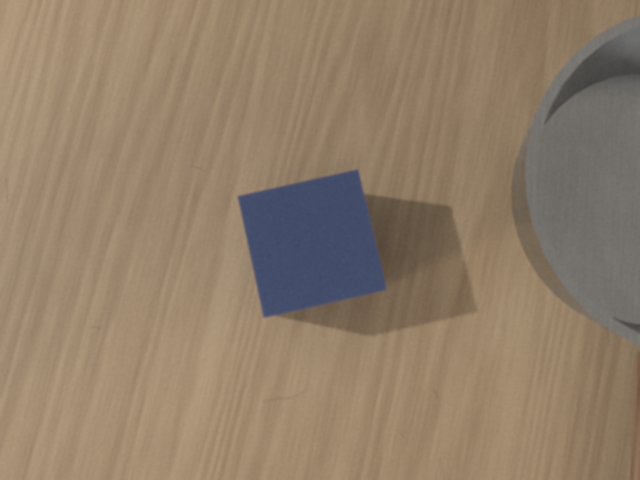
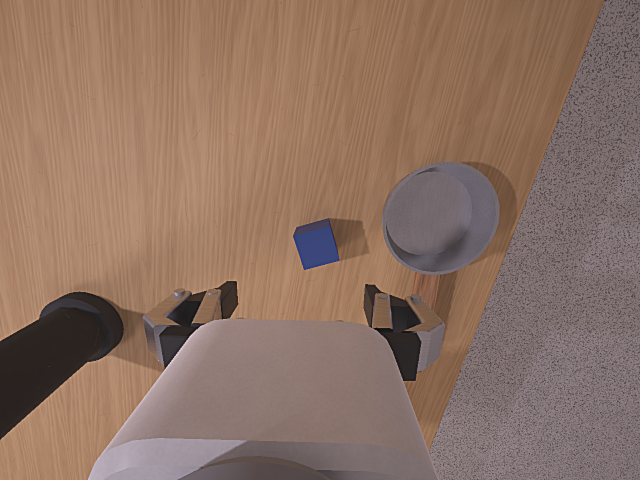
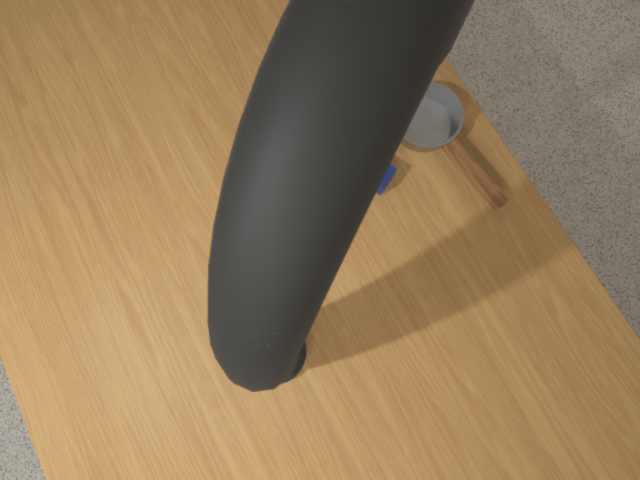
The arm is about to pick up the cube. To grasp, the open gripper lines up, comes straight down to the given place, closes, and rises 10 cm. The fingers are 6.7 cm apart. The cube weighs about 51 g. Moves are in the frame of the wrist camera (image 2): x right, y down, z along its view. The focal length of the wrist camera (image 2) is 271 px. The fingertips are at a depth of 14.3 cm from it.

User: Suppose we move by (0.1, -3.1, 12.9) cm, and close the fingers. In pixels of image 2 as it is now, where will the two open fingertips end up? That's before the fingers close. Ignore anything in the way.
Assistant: (277, 237) and (344, 239)

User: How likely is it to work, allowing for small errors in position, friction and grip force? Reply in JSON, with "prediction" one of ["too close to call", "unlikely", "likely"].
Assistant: {"prediction": "too close to call"}

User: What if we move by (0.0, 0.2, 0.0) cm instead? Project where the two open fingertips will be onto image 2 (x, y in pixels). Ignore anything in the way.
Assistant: (237, 296) and (364, 299)

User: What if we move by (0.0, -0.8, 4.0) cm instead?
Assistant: (255, 269) and (354, 271)
